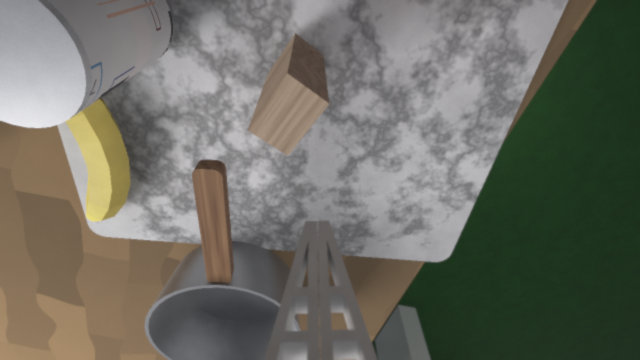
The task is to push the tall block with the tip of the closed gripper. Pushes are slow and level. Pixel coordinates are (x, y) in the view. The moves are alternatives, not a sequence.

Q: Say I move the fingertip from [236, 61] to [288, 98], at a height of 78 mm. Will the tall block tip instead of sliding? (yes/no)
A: yes

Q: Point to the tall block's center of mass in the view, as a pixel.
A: [292, 85]

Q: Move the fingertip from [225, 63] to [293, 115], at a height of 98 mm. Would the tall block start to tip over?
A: Yes.
